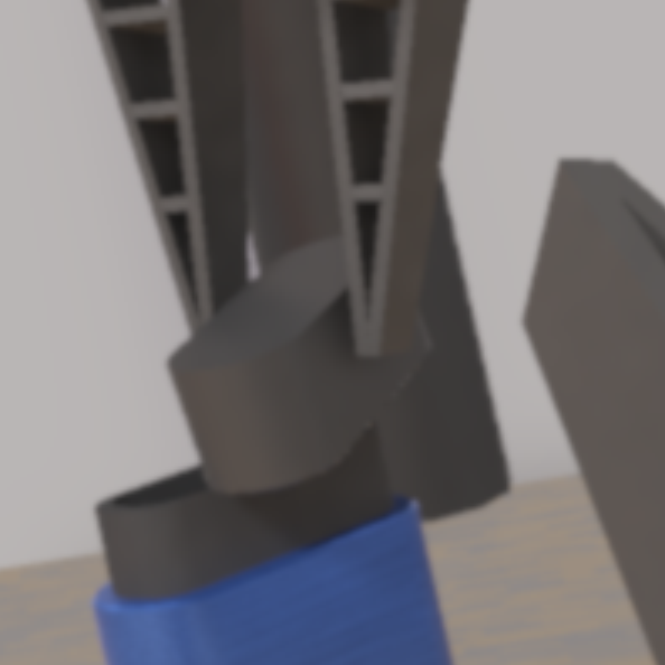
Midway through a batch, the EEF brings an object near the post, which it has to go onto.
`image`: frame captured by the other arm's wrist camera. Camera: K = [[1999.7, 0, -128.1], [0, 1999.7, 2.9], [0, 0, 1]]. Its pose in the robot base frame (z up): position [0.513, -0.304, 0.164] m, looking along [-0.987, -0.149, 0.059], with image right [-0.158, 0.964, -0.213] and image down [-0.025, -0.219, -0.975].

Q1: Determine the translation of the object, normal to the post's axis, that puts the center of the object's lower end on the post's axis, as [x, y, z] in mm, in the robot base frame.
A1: [-4.3, -13.1, 0.0]
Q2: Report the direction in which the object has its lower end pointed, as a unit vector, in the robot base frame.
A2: [-0.13, 0.11, -0.99]
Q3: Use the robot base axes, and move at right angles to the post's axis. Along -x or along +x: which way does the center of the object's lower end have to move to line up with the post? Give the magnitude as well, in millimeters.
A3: Hard to tell from this view: probably between 6.0 mm -x and 4.0 mm +x. A closer look or another angle would help.
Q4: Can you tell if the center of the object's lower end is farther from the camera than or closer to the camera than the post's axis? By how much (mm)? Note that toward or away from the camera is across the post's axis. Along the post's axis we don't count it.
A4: Hard to tell from this view: somewhere between 10.0 mm closer and 1.0 mm farther. A closer look or another angle would help.
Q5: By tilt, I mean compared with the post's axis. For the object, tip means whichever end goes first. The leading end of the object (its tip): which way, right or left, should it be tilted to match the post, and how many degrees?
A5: Left, 6°
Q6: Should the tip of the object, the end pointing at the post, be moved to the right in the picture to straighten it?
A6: No
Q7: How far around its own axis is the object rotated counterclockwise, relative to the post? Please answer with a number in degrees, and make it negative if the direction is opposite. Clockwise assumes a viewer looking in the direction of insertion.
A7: 22
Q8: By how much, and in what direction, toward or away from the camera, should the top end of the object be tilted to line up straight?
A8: 8° away from the camera
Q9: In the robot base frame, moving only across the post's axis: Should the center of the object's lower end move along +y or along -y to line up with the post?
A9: -y
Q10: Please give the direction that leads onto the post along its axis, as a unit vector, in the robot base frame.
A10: [0.00, 0.00, -1.00]
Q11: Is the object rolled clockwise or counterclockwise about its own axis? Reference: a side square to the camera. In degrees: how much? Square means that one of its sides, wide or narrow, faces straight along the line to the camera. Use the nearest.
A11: 28° clockwise
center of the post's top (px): (238, 463)
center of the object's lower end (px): (324, 412)
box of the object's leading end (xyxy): [208, 340, 431, 494]
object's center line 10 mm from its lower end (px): (300, 344)
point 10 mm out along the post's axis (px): (223, 393)
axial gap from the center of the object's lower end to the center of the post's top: 5.6 mm
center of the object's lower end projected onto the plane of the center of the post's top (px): (333, 452)
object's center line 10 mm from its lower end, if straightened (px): (307, 340)
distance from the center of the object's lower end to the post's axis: 13.7 mm
